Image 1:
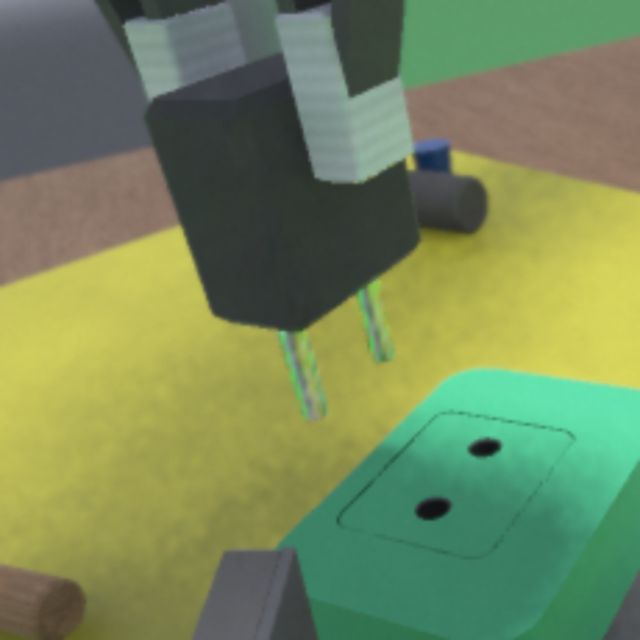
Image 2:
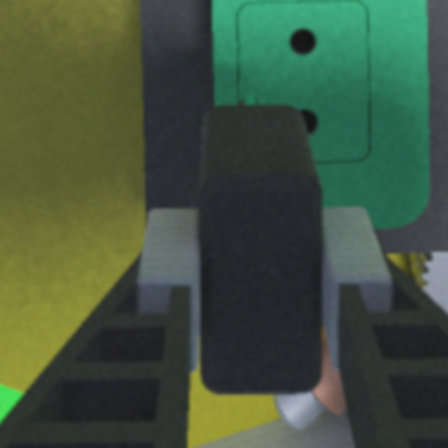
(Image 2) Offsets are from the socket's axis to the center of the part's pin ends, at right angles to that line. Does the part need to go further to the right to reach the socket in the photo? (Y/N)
Y

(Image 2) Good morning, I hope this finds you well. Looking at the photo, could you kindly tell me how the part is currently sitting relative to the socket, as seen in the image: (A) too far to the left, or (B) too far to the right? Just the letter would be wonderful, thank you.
A

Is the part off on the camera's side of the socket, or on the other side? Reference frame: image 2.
the other side
